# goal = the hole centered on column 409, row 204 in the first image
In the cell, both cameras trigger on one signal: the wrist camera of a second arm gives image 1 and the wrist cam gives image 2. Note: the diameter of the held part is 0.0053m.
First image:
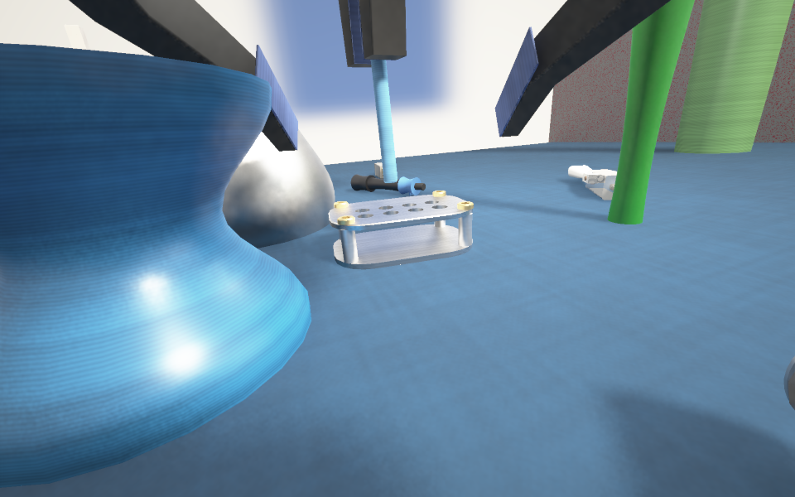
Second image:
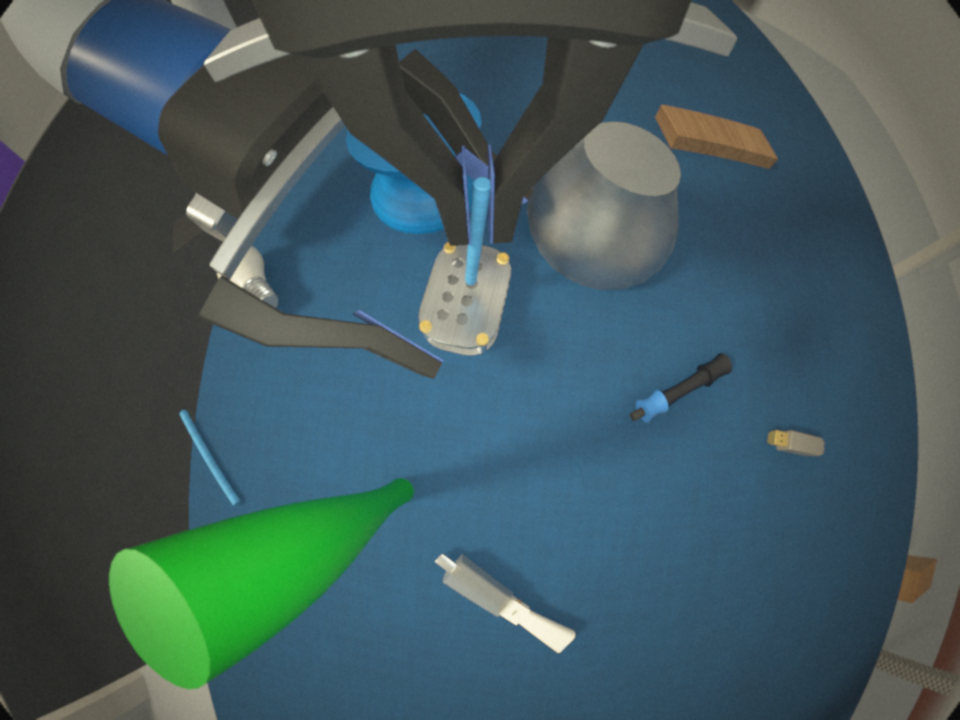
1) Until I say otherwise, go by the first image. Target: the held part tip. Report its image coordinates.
(390, 182)
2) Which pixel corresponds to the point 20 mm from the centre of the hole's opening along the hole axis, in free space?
(406, 152)
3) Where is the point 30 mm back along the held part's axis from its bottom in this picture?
(382, 97)
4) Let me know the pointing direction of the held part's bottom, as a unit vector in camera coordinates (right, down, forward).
[0.10, 0.96, 0.28]
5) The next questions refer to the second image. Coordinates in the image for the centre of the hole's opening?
(466, 300)
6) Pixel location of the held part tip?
(470, 280)
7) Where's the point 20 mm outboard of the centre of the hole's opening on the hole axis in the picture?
(465, 283)
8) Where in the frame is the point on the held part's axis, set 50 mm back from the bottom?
(478, 217)
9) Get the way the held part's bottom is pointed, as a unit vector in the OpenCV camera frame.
[-0.07, 0.22, 0.97]
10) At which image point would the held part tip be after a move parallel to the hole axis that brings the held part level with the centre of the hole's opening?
(471, 288)
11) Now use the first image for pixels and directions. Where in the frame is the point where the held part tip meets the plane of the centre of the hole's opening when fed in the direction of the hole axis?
(392, 206)
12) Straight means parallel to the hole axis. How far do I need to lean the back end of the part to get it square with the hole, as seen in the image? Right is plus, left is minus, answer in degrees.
1.8°
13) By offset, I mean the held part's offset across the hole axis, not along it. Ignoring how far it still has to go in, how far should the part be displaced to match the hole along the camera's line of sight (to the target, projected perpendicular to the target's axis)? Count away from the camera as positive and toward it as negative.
+1.0 mm
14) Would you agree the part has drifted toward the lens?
Yes
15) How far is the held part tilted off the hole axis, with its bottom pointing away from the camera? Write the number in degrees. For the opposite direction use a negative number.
-3.6
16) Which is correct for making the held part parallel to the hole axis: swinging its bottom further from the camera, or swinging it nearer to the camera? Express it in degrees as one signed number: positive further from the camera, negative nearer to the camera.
3.6
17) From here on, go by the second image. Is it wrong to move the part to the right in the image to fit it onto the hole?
Yes
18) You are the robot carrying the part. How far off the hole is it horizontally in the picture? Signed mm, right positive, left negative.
+2.4 mm
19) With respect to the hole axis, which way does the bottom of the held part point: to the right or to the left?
left
